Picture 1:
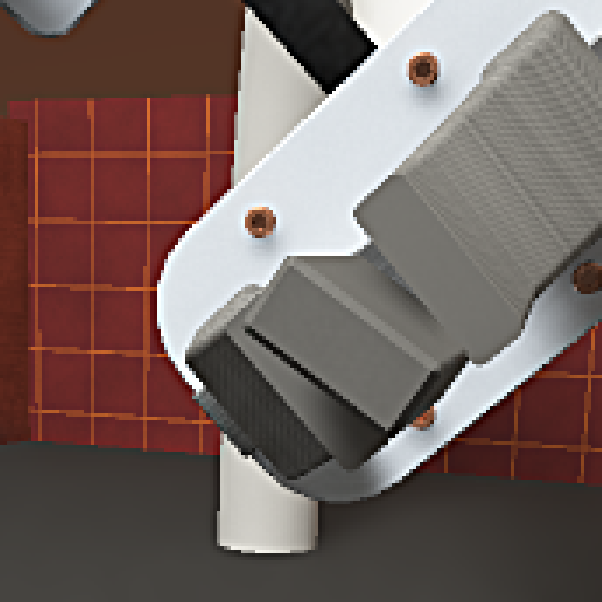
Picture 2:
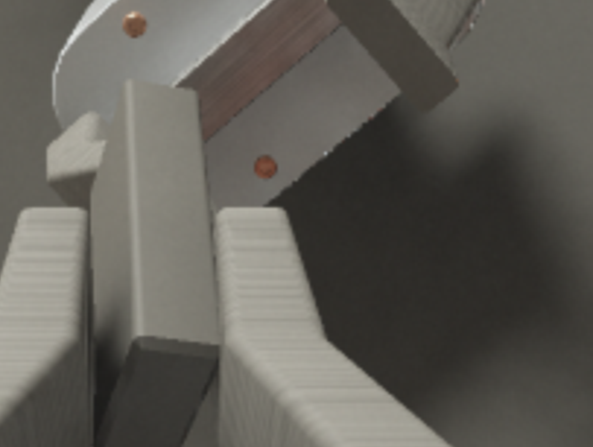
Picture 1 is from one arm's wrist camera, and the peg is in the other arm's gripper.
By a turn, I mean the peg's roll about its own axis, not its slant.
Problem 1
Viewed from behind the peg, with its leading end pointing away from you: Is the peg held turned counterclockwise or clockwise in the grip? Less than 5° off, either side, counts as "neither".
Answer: clockwise
